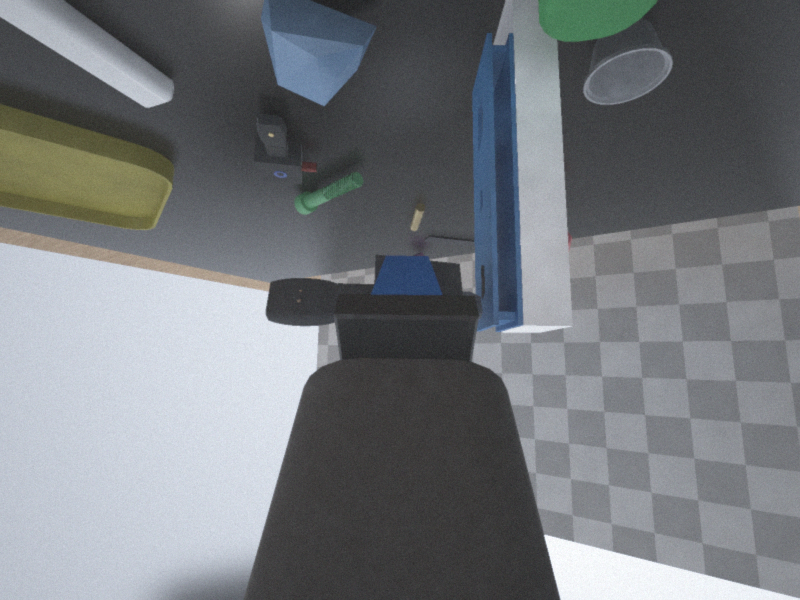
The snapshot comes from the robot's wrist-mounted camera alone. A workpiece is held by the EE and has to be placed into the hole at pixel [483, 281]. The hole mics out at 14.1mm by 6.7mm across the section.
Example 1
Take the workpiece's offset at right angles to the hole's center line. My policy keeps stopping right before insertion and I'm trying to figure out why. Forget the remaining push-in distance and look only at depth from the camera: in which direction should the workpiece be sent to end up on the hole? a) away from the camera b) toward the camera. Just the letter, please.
a
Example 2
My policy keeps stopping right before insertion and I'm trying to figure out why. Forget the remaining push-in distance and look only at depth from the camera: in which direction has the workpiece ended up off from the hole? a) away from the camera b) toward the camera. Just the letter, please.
b
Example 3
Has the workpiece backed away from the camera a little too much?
No
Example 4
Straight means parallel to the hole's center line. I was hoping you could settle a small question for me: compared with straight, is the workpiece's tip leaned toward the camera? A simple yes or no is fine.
No
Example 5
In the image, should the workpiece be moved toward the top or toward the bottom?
Top
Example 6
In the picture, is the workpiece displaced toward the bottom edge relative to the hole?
Yes
